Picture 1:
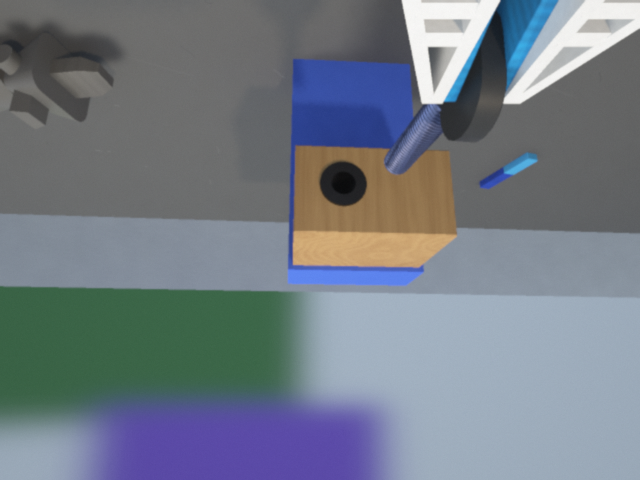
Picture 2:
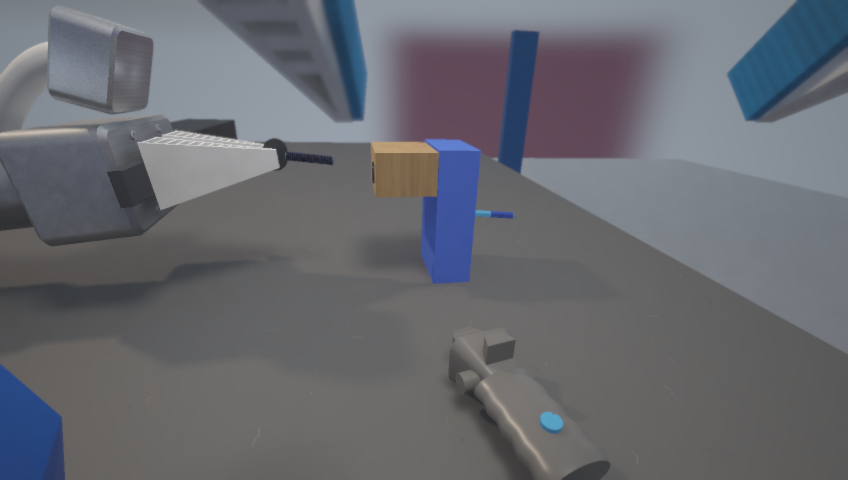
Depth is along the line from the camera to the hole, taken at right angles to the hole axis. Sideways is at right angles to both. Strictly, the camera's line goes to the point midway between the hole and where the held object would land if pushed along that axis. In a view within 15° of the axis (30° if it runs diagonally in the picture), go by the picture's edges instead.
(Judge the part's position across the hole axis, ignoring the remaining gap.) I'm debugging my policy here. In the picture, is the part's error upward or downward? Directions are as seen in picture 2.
Upward
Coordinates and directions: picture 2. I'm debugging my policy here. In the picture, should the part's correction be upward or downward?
Downward
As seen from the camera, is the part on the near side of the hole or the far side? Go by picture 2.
far
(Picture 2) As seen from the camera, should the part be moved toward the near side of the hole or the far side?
near
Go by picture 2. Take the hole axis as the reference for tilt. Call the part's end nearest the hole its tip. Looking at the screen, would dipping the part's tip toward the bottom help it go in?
No
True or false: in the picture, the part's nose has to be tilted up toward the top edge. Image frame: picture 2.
True
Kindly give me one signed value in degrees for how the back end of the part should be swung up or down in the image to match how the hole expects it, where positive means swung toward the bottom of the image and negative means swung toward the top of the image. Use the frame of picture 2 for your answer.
+6°
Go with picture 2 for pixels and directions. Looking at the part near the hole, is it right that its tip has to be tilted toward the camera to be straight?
No
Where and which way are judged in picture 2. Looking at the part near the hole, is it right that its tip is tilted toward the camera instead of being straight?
Yes
